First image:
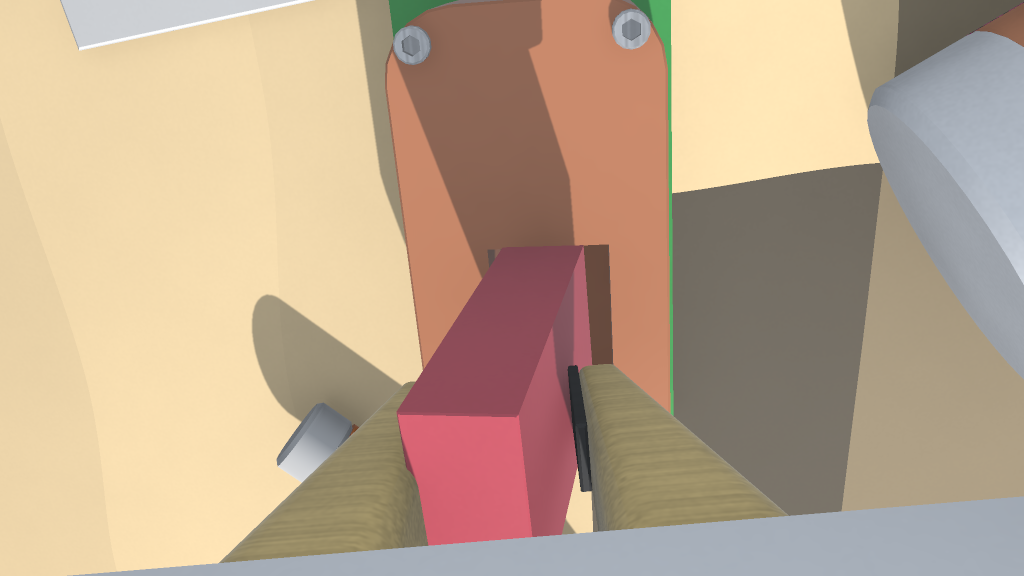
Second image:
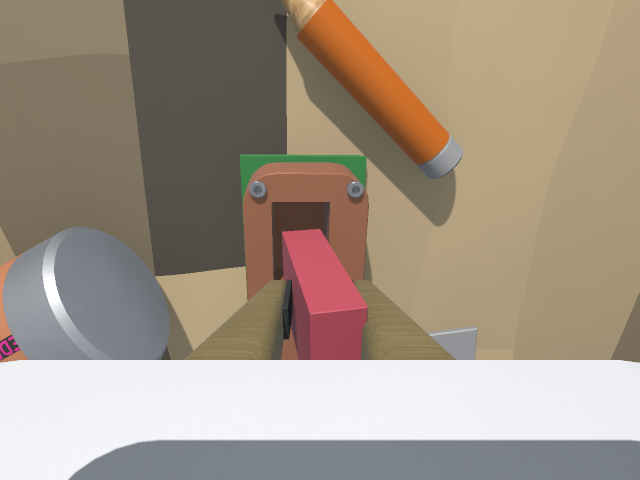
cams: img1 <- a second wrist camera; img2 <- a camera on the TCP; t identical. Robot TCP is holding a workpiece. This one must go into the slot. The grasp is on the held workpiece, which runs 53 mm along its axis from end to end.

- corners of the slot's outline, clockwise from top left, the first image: [487, 249], [608, 244], [615, 422], [504, 425]
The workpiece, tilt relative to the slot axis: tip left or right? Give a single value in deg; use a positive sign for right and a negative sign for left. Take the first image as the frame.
+7
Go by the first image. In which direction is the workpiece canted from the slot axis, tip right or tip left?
right
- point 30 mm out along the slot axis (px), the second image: [305, 286]
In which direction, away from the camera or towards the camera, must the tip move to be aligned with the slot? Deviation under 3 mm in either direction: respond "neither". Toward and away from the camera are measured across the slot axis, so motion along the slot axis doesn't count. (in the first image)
away
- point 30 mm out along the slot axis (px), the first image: [544, 430]
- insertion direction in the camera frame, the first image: [0.09, -0.38, 0.92]
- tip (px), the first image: [549, 322]
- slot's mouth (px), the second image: [300, 247]
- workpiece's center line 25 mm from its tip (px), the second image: [315, 300]
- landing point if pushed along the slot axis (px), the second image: [301, 260]
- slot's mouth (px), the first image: [553, 339]
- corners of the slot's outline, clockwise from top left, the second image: [271, 201], [330, 201], [327, 288], [273, 289]
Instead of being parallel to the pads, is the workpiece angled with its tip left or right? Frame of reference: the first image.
right
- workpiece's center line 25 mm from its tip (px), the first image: [520, 395]
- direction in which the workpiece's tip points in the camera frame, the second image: [-0.21, -0.36, 0.91]
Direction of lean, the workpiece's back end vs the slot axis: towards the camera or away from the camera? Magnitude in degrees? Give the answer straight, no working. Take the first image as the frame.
away, 1 degree
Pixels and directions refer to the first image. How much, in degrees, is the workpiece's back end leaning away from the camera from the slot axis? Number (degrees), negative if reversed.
+1
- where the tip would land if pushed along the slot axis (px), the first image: [551, 311]
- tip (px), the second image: [301, 265]
